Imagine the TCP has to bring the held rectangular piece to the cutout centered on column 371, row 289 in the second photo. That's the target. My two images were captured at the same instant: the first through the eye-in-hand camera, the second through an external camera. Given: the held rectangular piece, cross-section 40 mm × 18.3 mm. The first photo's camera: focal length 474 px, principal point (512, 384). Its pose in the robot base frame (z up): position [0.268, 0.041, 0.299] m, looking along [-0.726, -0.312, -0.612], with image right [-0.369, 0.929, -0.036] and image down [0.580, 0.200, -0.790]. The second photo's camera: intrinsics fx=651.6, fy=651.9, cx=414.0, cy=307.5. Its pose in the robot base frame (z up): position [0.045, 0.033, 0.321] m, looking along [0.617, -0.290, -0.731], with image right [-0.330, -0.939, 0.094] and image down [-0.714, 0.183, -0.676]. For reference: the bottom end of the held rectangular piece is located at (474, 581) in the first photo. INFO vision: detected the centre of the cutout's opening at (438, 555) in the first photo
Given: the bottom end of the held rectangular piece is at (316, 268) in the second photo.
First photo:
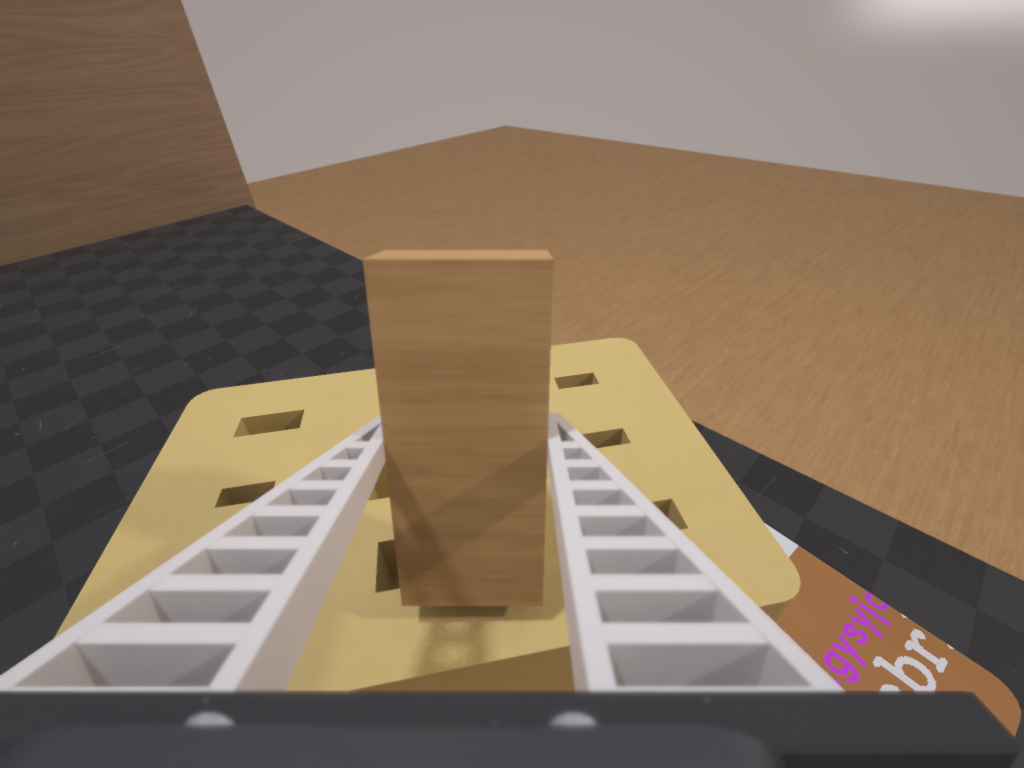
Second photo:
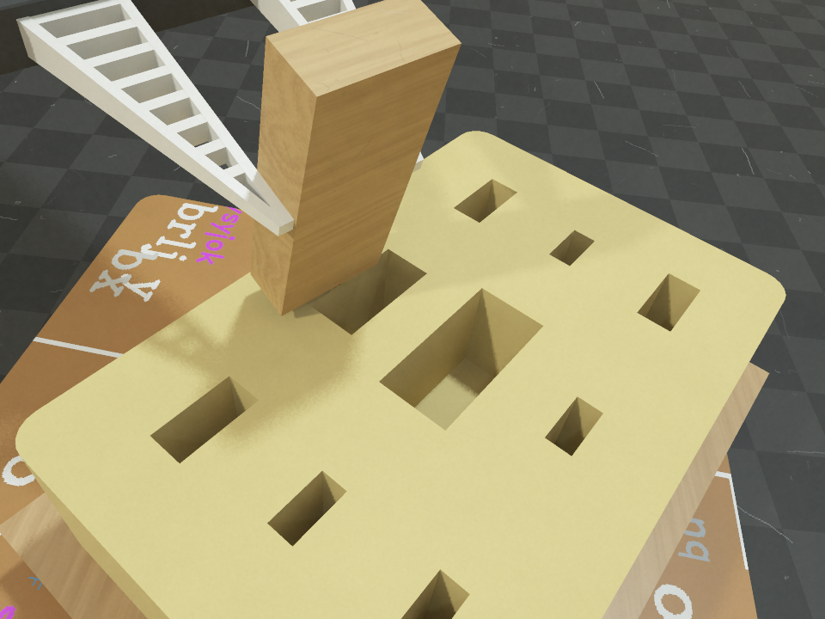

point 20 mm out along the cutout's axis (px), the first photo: (429, 518)
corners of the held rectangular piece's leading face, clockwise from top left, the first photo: (414, 560), (539, 560), (542, 606), (401, 606)
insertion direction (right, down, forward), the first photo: [0.04, 0.79, 0.61]
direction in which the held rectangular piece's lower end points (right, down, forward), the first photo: [0.00, 0.93, 0.37]
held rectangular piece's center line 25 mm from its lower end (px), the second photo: (325, 227)
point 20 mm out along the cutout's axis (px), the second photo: (373, 246)
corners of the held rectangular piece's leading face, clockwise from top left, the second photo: (250, 274), (347, 226), (377, 263), (281, 316)
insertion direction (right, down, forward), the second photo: [-0.09, 0.68, 0.73]
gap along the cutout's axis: 7.0 mm
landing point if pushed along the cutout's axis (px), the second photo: (316, 283)
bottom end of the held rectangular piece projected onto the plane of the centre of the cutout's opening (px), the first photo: (476, 593)
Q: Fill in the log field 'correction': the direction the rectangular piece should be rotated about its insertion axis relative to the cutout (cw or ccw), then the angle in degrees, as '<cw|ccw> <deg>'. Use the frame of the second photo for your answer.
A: ccw 9.7
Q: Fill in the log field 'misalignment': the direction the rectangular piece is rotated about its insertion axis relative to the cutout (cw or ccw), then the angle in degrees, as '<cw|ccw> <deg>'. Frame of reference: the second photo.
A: cw 9.7
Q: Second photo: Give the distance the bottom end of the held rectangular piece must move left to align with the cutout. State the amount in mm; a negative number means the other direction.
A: -19.1
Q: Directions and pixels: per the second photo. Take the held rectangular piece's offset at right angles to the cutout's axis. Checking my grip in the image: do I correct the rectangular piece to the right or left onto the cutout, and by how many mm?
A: Right, 19.1 mm
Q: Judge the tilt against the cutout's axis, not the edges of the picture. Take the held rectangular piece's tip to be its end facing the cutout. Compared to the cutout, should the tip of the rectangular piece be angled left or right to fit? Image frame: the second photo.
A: Right.
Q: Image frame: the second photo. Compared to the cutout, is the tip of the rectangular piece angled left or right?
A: Left.
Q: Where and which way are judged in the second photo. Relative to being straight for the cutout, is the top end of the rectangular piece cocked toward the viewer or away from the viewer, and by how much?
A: Toward the viewer, 14.2°
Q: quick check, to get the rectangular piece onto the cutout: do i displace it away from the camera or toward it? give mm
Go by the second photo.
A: toward the camera, 2.3 mm
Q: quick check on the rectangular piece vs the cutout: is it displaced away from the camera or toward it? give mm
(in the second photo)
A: away from the camera, 2.3 mm
